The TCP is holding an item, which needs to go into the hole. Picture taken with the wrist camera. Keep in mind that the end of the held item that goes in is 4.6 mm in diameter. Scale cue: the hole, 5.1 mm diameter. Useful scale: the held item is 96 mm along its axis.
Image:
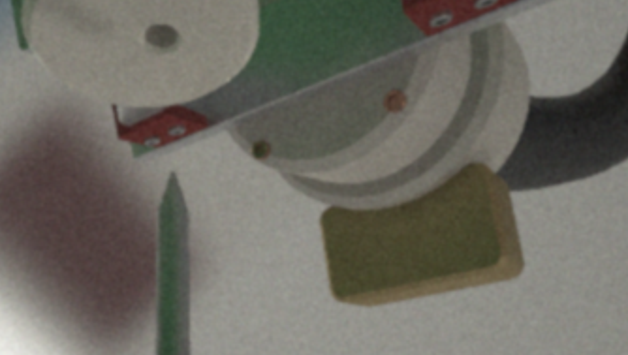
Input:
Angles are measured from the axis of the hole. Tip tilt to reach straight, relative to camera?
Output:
4° toward the camera.
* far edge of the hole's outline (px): (161,51)
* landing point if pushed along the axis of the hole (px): (173,61)
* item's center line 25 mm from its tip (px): (172,332)

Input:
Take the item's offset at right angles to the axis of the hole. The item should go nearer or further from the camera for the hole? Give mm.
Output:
Nearer, 5.0 mm.
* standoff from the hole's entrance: 19.5 mm
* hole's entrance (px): (161,39)
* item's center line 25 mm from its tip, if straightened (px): (172,336)
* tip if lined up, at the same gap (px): (159,155)
